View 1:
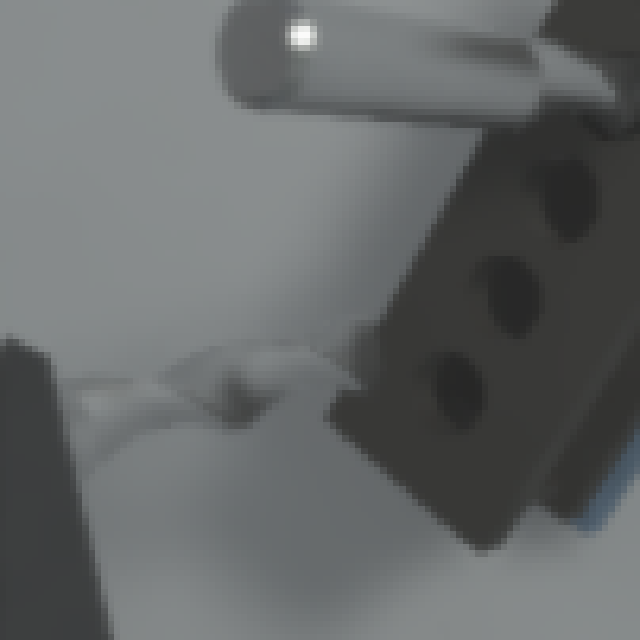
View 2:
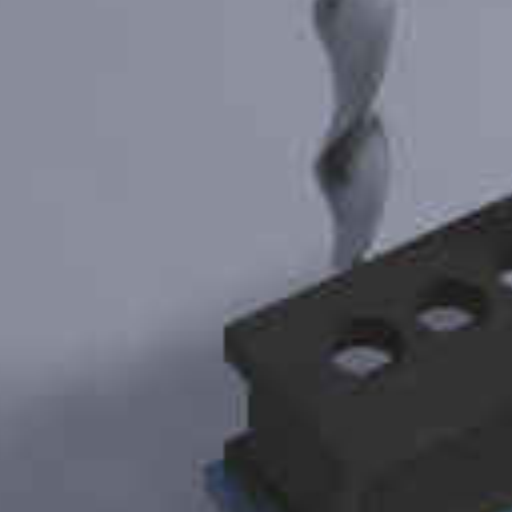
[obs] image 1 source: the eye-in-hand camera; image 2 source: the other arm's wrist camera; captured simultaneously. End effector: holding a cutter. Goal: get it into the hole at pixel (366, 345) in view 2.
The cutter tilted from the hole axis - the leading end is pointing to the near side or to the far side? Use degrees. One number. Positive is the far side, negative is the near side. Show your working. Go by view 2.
If it were straight, the cutter would be seen about 48° from end-on
It's seen about 43° from end-on
Its tail end leans 48 - 43 = 5° to the near side, so its leading end points to the far side
So: 5

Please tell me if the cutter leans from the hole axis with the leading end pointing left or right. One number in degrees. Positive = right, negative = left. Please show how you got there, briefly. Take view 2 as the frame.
Leading end at (350, 248)
30 mm back along its center line: (352, 82)
If it were straight, that would be at (362, 71)
The difference has a component of 8.9 px left
At about 8.0 px/mm, that's 8.9 / 8.0 = 1.1 mm
Its tail end leans asin(1.1 / 30) = 2° that way, so its leading end points right
So: 2

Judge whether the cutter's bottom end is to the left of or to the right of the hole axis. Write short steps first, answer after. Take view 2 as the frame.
Leading end at (350, 248), hole at (366, 345)
Gap along the axis ≈ 11.2 mm
Pushed straight in, it lands at (346, 307)
Its miss has a component of 23.1 px left
Scale that way ≈ 7.17 px/mm
Offset = 23.1 / 7.17 = 3.2 mm
So: Left

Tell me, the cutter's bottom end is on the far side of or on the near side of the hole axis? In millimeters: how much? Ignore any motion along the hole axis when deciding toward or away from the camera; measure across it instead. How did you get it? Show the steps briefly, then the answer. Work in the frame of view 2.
View 2: leading end at (350, 248), hole at (366, 345)
View 1: leading end at (365, 352), hole at (447, 393)
Let g be the gap along the axis, d the offset away from view 2's camera, and s the offset to the right in view 2
s ≈ -3.2 mm
In view 2 it looks 13.0 mm out along the axis: 0.7 g + 0.71 d + 0.01 s = 13.0
In view 1 it looks -6.9 mm across the axis (down is positive): -1.0 d - 0.09 s = -6.9
Solving: g = 11.3 mm, d = 7.2 mm
So: 7.2 mm to the far side
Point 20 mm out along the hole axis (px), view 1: (362, 409)
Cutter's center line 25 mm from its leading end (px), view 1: (242, 386)
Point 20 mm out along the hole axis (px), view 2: (375, 237)
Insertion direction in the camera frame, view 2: [0.02, 0.72, 0.69]
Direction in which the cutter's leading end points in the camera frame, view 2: [0.07, 0.67, 0.74]
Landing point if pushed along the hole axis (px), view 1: (412, 346)

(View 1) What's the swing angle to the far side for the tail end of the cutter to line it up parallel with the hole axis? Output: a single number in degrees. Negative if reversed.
-2
